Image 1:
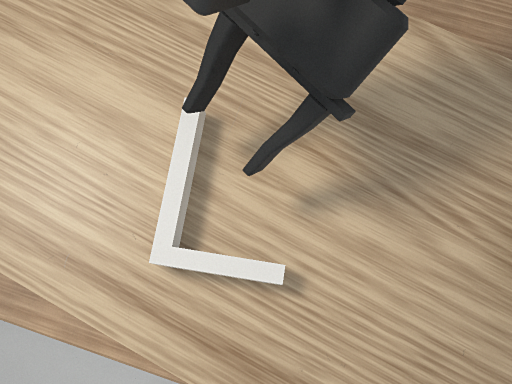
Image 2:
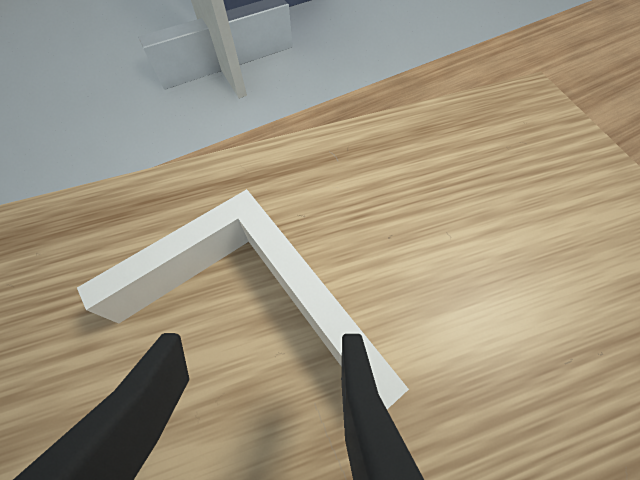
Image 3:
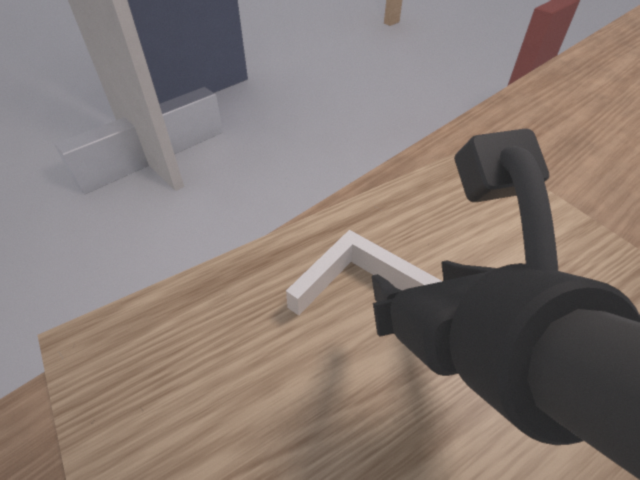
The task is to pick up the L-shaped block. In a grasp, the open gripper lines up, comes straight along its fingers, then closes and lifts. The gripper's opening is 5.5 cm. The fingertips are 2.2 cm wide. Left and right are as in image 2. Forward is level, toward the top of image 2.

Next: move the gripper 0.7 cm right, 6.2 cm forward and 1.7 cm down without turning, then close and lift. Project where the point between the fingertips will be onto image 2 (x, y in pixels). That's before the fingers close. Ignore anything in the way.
(294, 230)

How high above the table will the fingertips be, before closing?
4.2 cm

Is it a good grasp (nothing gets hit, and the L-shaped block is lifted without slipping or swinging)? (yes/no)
no

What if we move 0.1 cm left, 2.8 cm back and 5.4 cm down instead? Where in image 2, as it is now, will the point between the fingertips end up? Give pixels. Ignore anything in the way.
(276, 439)

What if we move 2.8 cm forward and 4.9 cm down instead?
(284, 316)
